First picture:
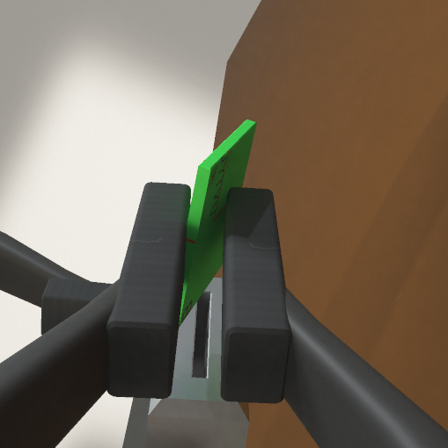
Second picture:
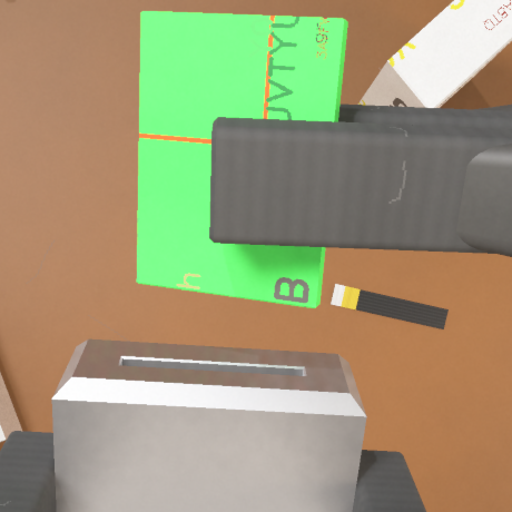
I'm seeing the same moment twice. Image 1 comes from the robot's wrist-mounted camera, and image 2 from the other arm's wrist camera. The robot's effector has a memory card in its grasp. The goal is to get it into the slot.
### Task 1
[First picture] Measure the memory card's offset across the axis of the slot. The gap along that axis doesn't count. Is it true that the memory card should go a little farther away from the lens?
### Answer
Yes
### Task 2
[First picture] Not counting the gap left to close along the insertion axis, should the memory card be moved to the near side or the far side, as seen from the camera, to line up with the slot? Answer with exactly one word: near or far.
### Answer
far
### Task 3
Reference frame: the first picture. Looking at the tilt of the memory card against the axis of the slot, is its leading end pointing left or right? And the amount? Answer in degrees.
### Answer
5° left
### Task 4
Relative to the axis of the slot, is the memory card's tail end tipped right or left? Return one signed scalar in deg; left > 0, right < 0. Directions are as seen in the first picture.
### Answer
-5
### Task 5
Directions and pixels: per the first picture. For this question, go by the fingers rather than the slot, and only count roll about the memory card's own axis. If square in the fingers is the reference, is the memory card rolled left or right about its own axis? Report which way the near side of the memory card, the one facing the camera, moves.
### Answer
Left
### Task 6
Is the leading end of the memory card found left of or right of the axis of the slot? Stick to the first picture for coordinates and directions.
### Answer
Left
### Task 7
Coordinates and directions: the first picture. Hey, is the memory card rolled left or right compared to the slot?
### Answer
Left
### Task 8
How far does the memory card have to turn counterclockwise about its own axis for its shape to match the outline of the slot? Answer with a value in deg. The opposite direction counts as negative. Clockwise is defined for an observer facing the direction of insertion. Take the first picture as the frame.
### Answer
20
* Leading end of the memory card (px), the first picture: (198, 290)
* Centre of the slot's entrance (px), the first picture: (202, 330)
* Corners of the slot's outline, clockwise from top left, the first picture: (198, 291), (210, 292), (206, 377), (192, 376)
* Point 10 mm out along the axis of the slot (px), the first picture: (206, 290)
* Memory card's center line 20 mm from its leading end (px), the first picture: (217, 201)
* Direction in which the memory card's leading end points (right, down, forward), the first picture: [-0.20, 0.89, 0.41]
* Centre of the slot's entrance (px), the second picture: (213, 366)
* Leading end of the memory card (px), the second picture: (226, 294)
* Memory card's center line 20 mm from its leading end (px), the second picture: (235, 127)
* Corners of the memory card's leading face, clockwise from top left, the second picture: (136, 283), (143, 280), (319, 305), (315, 309)
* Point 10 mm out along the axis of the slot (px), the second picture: (217, 294)
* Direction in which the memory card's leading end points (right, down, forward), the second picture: [-0.06, 0.93, 0.36]
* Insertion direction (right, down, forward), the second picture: [-0.07, 0.90, 0.44]
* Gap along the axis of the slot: 11 mm
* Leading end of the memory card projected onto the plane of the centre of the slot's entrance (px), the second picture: (221, 371)
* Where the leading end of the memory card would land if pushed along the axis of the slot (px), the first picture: (194, 333)
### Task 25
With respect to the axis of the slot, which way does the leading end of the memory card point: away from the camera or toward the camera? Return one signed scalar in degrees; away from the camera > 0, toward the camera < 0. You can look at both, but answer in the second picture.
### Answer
-5
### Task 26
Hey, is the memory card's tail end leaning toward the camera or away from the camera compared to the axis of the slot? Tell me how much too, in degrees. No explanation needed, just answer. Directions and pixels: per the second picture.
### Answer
5° away
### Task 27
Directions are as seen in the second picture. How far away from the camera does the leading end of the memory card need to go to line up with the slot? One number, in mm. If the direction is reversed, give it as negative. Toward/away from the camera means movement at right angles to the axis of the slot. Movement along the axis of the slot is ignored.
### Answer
2
